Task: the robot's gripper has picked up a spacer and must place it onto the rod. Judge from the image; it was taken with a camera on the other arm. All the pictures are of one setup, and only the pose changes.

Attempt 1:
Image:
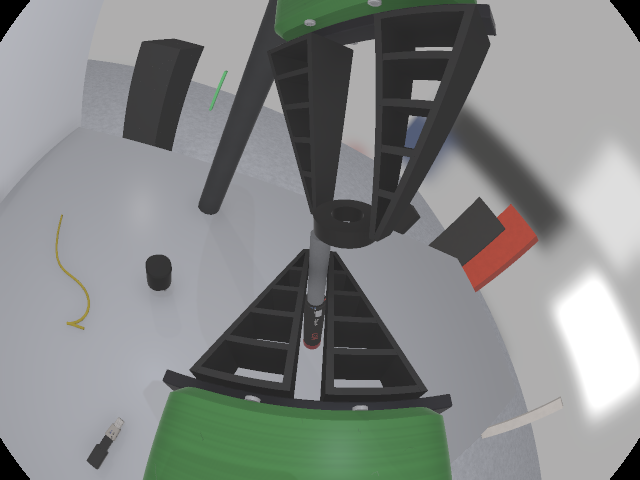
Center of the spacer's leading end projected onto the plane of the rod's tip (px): (344, 243)

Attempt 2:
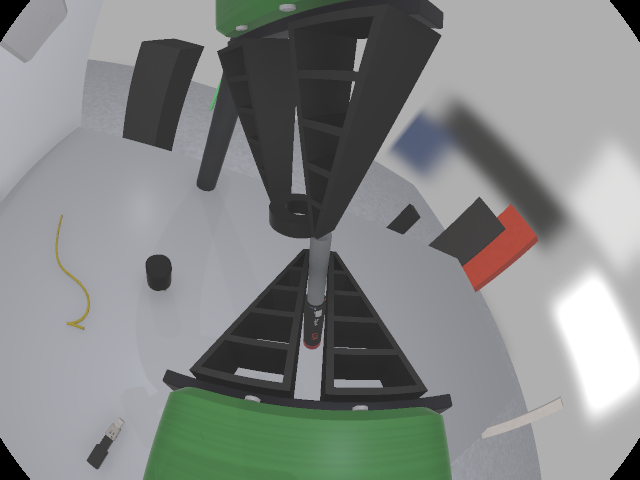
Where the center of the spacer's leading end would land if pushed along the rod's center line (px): (298, 225)

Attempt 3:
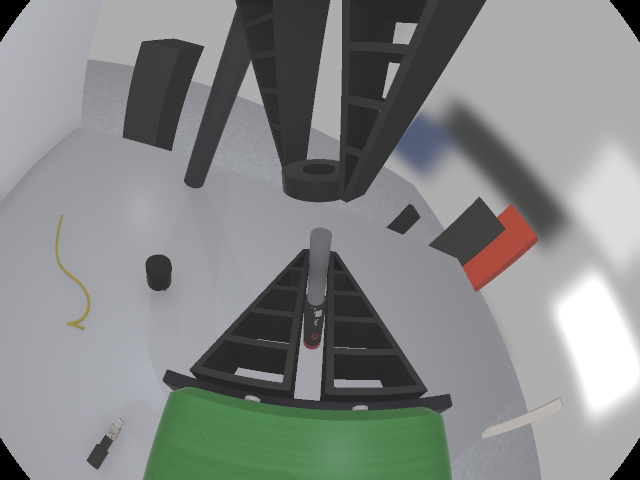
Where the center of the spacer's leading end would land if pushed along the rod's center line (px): (315, 237)

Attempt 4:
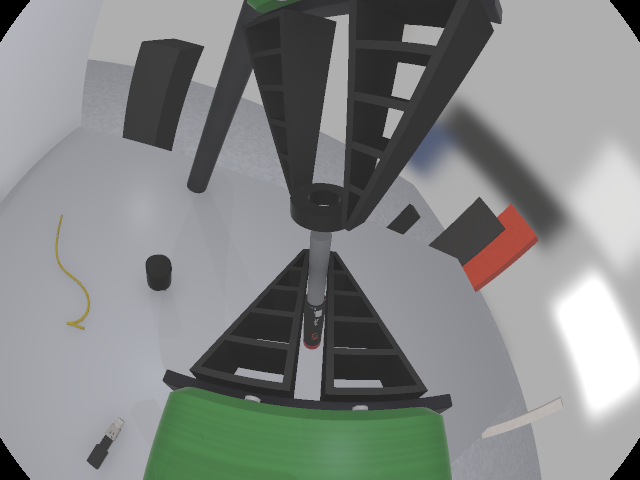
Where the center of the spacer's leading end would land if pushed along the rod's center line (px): (321, 234)

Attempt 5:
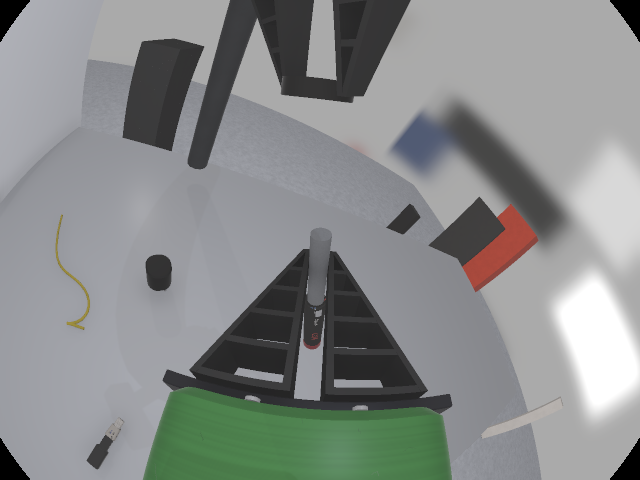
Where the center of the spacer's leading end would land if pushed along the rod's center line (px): (310, 219)

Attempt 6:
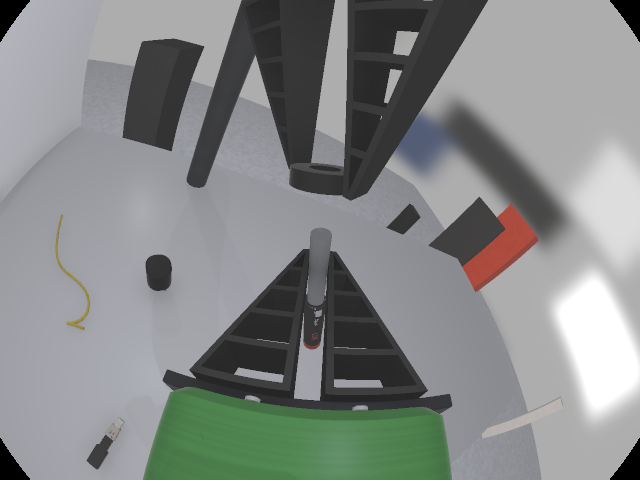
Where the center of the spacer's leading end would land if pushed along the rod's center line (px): (319, 231)

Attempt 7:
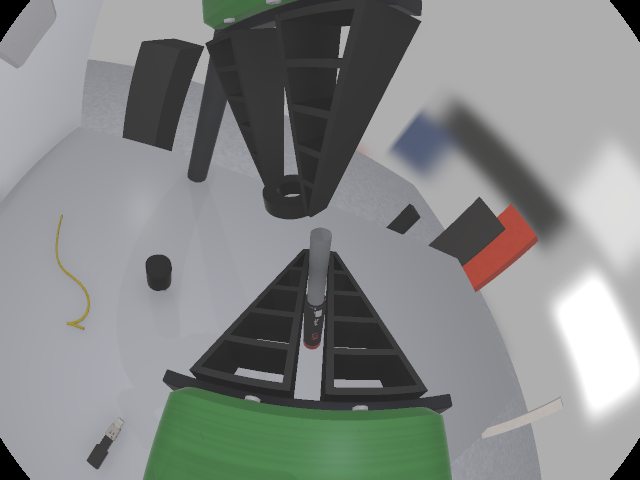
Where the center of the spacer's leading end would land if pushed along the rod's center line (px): (292, 214)
